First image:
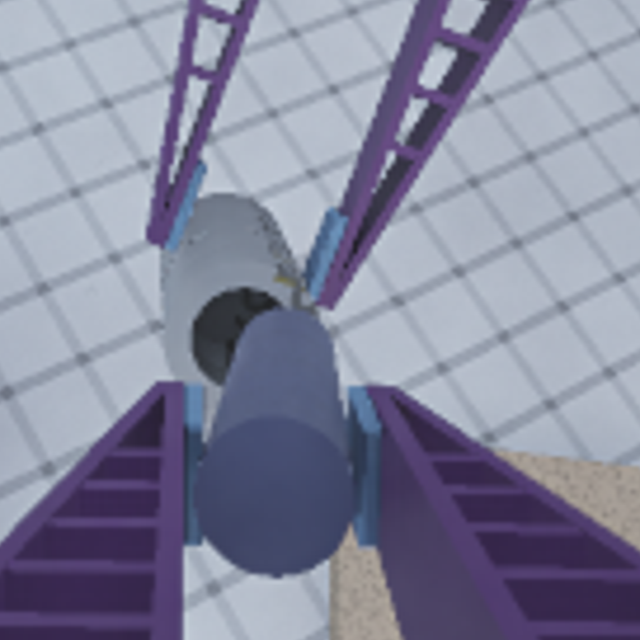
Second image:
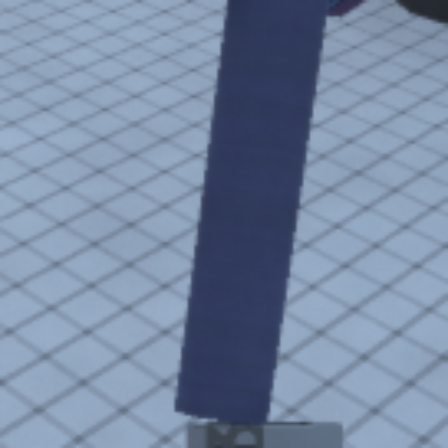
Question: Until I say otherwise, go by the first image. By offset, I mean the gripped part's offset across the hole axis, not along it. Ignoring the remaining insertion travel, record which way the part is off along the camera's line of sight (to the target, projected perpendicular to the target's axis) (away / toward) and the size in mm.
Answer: Away, 3.5 mm

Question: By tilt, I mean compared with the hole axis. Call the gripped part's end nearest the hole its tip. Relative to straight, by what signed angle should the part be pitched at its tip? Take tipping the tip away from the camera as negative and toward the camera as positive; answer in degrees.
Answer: +8.8°

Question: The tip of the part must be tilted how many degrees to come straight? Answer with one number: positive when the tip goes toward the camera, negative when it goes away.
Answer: +8.8°

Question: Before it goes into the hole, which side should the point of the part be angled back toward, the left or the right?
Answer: It should be angled back toward the left.

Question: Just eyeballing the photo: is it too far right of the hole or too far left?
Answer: It's too far right.

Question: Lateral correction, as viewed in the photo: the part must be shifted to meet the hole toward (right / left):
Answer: Left

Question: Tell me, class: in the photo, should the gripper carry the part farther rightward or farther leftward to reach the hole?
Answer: It should carry it farther leftward.
